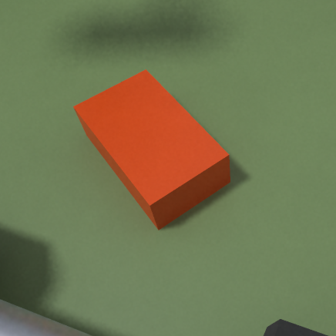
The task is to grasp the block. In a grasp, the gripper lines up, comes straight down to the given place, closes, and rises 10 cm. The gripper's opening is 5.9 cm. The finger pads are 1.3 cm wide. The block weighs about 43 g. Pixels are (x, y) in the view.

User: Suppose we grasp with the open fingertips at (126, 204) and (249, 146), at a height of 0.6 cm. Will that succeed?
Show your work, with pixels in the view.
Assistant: Way in: clear.
The fingers overlap it by 1.4 cm from their tips.
Width at the pads: 4.0 cm
Once gripped, the pads press on it about 5° from head-on.
Weight: about 43 g
Center of mass: (151, 144), 2.0 cm horizontally from the middle of where it's gripped
The pads can hold that.
Answer: Yes.
